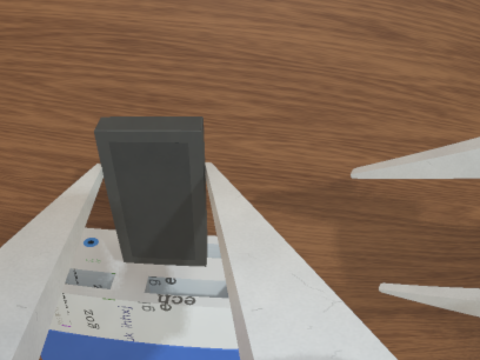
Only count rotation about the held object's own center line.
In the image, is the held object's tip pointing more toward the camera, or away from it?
Away
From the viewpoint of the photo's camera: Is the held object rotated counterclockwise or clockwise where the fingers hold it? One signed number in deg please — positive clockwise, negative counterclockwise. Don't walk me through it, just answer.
7
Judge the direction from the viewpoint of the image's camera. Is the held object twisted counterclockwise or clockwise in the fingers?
Clockwise
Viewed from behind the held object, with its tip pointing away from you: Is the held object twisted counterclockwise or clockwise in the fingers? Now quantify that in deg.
Clockwise, 7°
